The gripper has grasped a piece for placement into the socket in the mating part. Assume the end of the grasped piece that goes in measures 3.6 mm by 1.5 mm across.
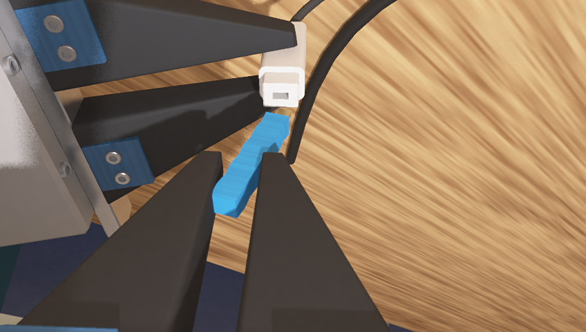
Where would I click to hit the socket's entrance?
(280, 96)
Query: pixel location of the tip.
(285, 111)
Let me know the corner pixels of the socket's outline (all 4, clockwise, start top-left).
(272, 92), (288, 93), (288, 99), (272, 99)
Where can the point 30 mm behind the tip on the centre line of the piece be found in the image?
(237, 185)
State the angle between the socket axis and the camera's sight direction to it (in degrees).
31 deg
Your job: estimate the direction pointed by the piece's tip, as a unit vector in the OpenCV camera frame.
[0.33, -0.61, 0.72]
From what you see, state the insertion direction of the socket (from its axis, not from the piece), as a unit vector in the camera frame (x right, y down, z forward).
[0.04, -0.63, 0.78]
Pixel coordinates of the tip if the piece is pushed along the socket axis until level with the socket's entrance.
(285, 105)
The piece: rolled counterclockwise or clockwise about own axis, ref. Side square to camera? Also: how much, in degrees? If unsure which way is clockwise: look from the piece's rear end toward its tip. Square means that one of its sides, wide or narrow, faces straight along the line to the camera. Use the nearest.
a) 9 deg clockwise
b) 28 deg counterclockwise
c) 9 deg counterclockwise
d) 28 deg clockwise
b
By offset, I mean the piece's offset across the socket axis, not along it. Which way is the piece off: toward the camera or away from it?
Away from the camera, 2.6 mm.
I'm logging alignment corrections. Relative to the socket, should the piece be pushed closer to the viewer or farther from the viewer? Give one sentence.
It should be pushed closer to the viewer.
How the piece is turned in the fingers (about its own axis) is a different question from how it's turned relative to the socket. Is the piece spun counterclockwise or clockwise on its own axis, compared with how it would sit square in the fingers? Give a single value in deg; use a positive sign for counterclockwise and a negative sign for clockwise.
0
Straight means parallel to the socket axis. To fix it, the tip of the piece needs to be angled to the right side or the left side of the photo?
It needs to be angled to the left side.
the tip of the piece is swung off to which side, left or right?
right
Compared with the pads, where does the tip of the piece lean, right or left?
right
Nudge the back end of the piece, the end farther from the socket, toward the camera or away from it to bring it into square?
Toward the camera
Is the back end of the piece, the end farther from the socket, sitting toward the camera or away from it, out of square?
Away from it
